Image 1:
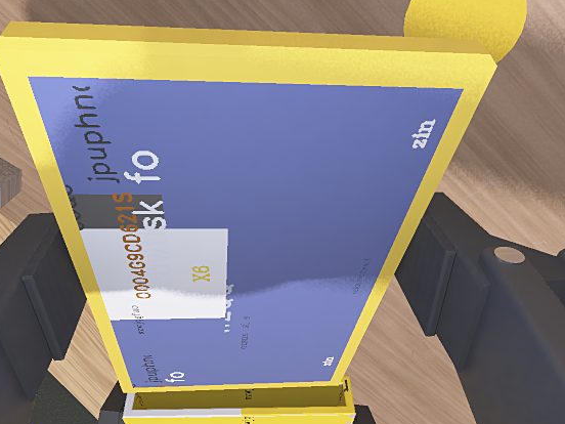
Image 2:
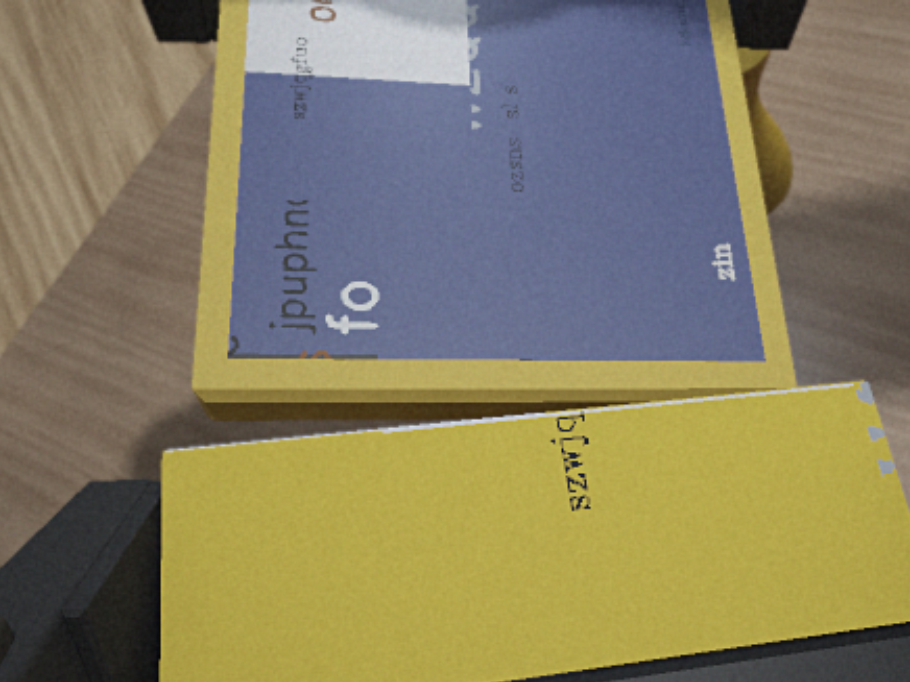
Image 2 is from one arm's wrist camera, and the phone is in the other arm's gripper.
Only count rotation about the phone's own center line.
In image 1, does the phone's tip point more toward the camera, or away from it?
away
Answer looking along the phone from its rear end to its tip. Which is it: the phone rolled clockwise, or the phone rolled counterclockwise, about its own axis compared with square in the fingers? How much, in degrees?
0.1° clockwise
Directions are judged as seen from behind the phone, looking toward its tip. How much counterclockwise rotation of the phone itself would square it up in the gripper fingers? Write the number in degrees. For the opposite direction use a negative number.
0.1
